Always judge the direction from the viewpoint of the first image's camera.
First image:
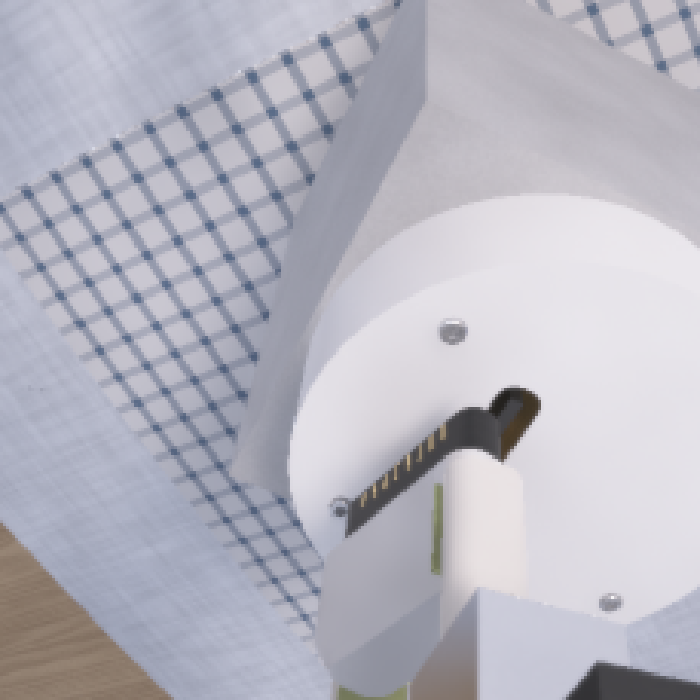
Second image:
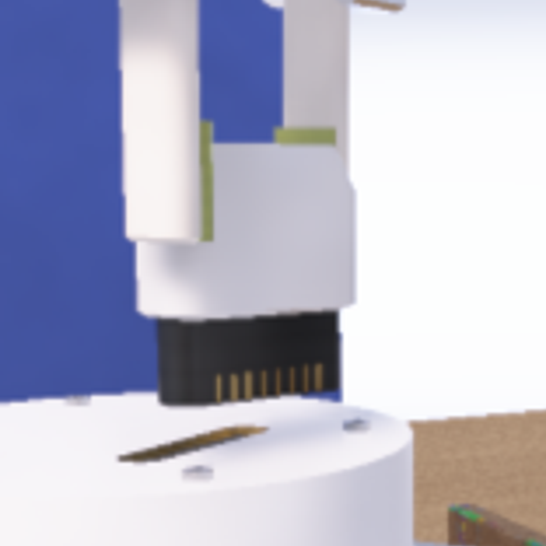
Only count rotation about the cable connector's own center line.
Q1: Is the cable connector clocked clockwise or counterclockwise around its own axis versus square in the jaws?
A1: Clockwise
